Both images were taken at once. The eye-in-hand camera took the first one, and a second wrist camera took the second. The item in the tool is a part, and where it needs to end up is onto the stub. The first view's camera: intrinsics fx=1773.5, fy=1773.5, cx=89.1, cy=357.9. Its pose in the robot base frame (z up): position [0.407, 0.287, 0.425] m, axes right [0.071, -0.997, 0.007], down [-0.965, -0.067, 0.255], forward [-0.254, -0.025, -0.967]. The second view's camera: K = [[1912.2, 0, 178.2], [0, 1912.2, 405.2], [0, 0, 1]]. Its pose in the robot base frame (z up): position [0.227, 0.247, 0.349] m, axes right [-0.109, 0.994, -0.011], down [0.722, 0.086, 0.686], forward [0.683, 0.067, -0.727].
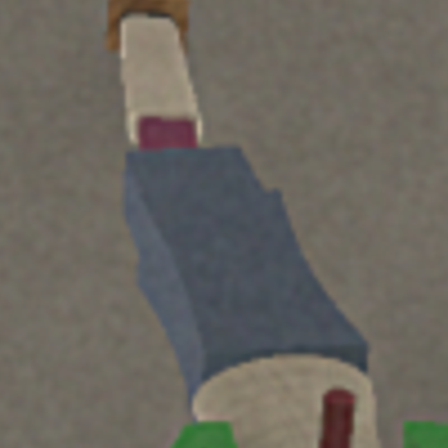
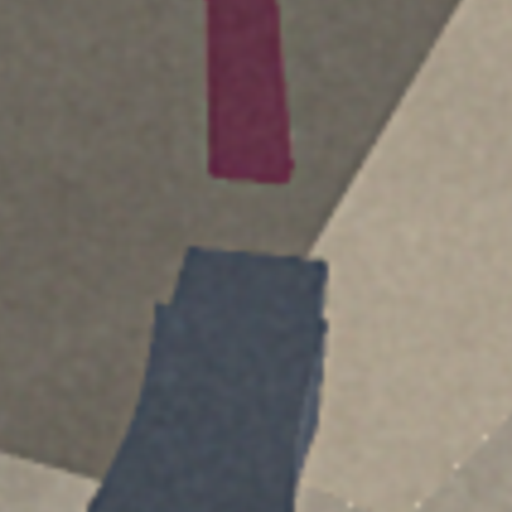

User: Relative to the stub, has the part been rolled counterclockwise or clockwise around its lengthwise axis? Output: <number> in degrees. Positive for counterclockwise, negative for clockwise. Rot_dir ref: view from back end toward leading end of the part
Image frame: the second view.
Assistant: 4
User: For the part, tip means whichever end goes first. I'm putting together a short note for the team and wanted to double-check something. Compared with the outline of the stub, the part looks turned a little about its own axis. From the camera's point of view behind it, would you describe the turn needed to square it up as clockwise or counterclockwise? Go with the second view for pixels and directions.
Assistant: Clockwise
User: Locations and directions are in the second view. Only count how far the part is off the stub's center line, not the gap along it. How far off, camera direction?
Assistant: 9 mm too far from the camera.
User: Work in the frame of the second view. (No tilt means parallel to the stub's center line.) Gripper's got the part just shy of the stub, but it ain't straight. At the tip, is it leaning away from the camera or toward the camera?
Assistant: Away
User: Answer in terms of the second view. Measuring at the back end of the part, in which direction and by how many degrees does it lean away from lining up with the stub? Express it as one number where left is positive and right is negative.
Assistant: +7°
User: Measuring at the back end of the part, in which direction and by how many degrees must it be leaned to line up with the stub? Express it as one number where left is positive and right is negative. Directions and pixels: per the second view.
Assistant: -7°
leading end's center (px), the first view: (181, 181)
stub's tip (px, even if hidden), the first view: (180, 218)
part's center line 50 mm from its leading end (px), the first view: (261, 352)
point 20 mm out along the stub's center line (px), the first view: (187, 258)
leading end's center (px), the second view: (254, 292)
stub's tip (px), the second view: (250, 167)
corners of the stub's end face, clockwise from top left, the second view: (210, 149), (295, 157), (290, 185), (206, 177)
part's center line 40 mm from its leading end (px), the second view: (214, 464)
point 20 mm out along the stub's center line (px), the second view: (256, 260)
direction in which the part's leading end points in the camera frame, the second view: [0.13, -0.47, 0.87]
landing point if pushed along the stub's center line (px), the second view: (251, 232)
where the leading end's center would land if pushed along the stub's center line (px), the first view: (177, 158)
